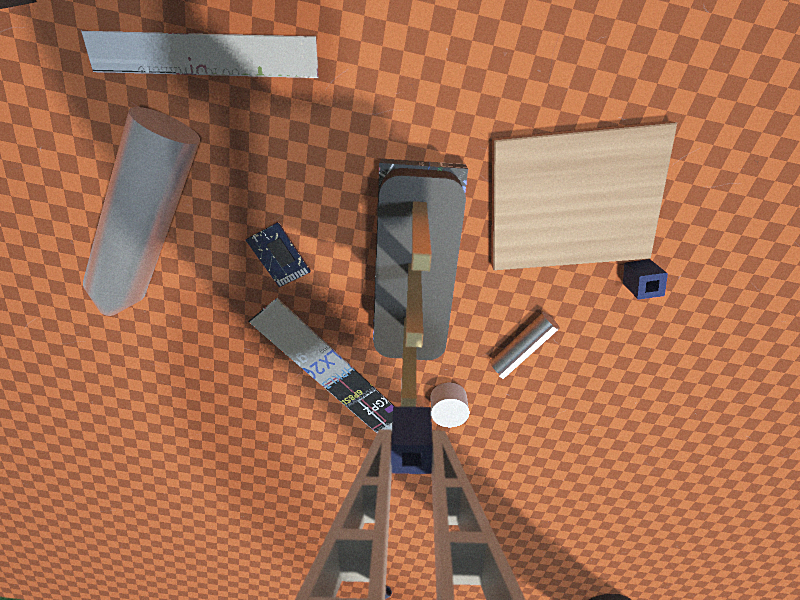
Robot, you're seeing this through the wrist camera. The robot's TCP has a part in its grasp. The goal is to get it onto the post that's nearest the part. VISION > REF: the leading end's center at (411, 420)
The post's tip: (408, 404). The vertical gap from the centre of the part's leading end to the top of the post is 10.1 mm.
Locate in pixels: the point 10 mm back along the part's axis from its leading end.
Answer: (411, 440)

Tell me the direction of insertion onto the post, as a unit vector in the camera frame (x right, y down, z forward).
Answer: [0.03, -0.48, 0.88]

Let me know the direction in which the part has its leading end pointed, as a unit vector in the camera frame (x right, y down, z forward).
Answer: [0.03, -0.48, 0.88]

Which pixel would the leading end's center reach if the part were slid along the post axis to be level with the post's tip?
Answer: (412, 401)

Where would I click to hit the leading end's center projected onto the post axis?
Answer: (408, 423)

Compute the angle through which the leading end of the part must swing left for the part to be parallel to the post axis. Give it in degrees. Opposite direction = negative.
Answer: 0

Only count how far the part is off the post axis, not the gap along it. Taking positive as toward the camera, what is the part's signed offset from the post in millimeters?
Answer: +1.9 mm

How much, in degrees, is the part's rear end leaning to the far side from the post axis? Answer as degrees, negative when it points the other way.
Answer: 0

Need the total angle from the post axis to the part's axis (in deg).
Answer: 0
